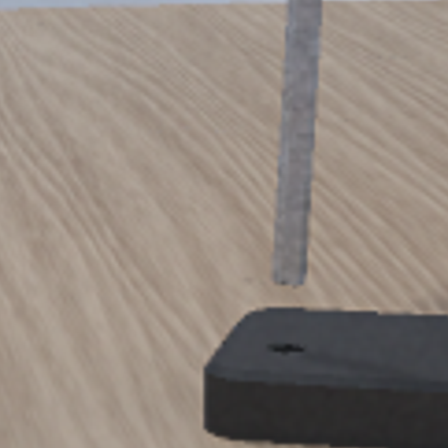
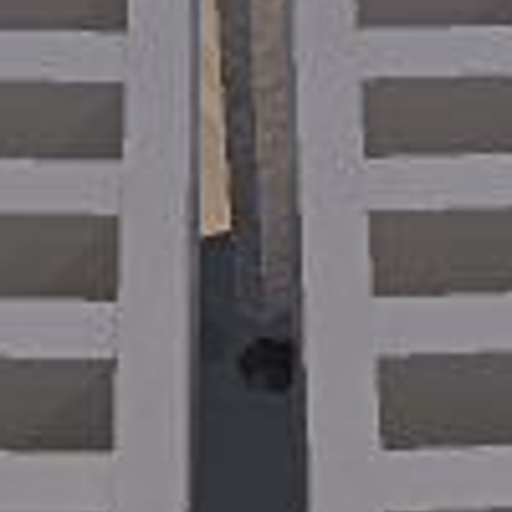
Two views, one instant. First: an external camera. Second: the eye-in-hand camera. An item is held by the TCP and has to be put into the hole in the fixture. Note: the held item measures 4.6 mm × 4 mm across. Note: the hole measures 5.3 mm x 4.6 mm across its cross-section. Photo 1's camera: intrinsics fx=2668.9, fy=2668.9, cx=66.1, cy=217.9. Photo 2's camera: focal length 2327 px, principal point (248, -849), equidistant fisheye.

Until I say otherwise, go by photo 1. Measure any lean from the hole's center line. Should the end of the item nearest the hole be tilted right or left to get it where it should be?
right
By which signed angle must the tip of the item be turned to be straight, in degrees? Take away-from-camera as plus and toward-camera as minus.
+3°
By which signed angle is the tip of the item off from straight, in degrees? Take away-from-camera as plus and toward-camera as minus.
-3°
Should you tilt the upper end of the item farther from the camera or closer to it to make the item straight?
closer
